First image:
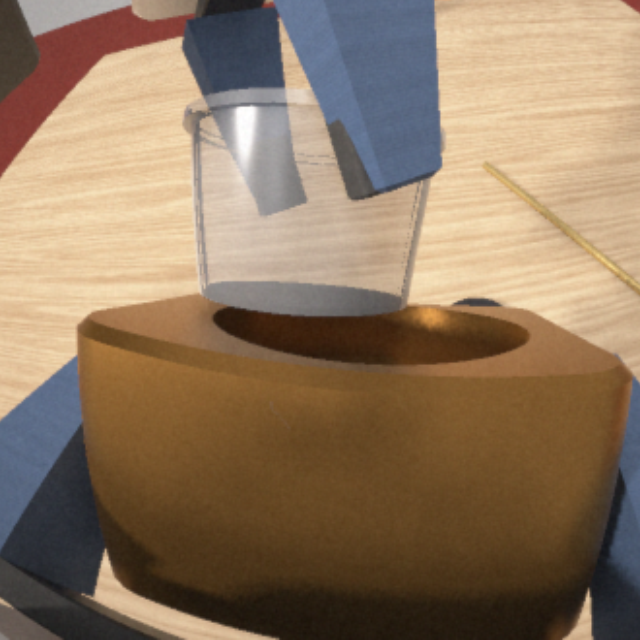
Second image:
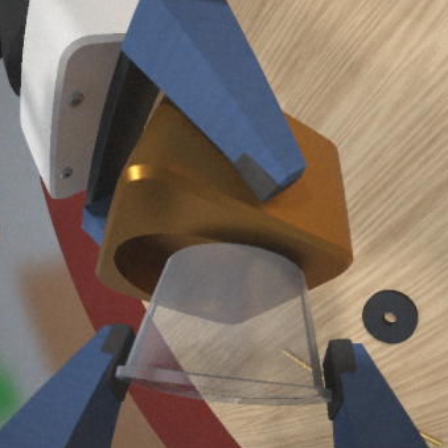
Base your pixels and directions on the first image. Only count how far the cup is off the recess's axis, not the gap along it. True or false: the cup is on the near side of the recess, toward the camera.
False
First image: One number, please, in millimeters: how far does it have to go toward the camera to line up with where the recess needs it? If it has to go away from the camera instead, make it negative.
+8.4 mm
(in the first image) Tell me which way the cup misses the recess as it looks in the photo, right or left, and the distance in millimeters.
Left, 11.6 millimeters
